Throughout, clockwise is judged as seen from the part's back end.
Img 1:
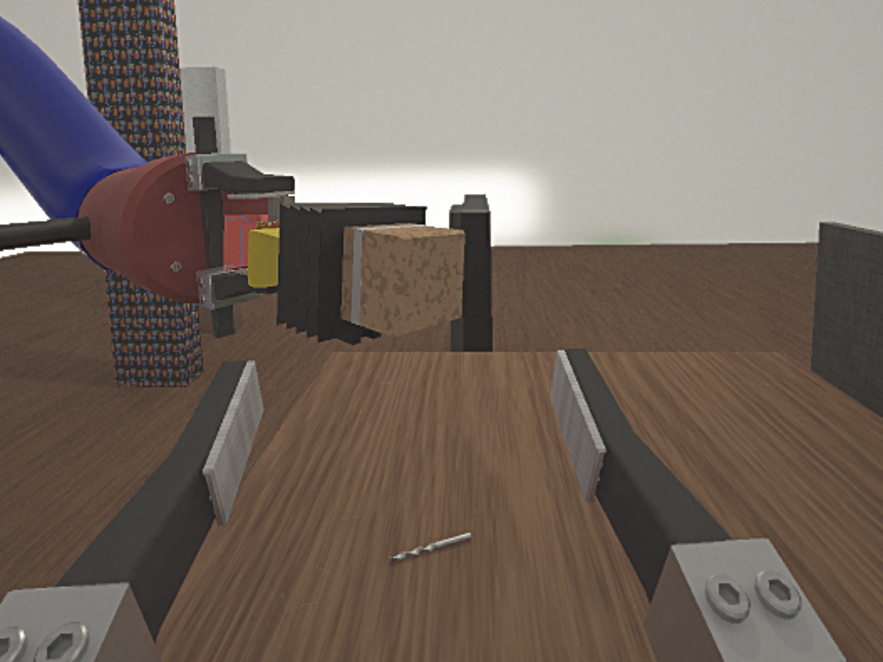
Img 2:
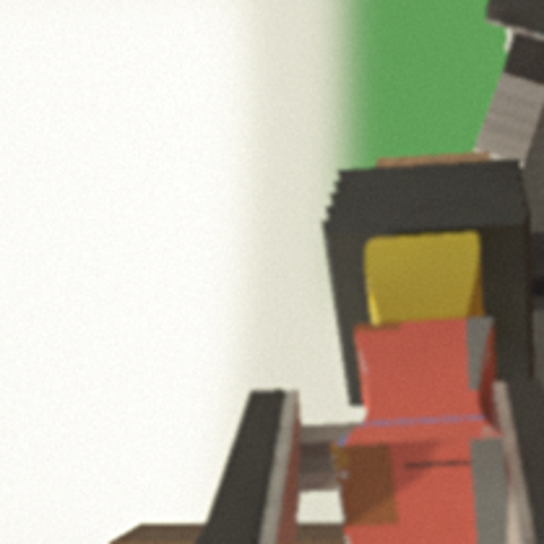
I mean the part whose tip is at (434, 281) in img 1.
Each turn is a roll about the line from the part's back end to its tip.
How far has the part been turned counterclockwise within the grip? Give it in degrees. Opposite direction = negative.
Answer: 5
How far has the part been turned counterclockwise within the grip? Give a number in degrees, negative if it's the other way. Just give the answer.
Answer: 5
